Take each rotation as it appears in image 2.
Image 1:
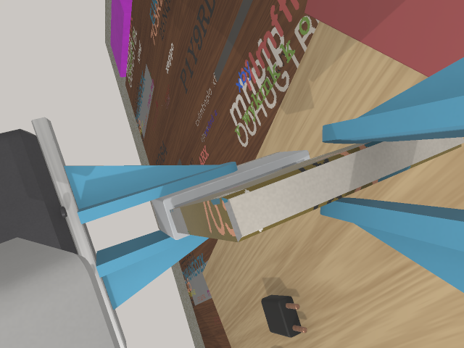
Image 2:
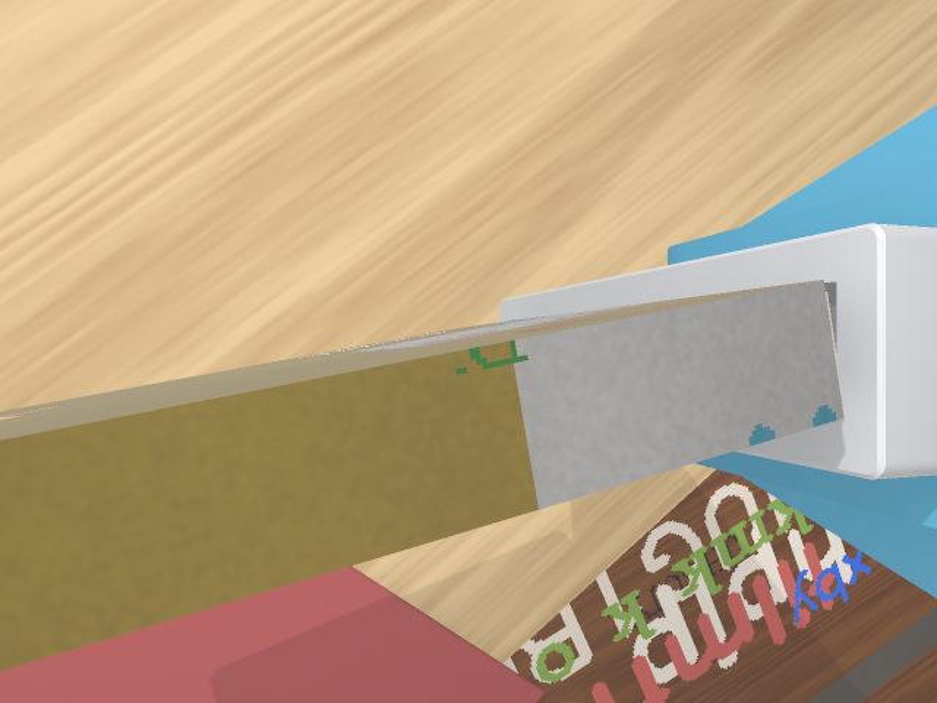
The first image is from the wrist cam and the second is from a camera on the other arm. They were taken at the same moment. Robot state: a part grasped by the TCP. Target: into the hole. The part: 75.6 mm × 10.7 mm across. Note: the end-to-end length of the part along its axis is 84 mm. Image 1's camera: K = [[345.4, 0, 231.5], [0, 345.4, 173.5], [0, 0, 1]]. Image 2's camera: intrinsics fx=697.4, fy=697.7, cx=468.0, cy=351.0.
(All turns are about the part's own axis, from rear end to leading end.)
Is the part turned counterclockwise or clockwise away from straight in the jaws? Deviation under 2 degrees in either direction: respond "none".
counterclockwise
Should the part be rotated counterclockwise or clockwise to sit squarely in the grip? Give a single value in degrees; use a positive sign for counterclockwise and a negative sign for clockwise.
-19
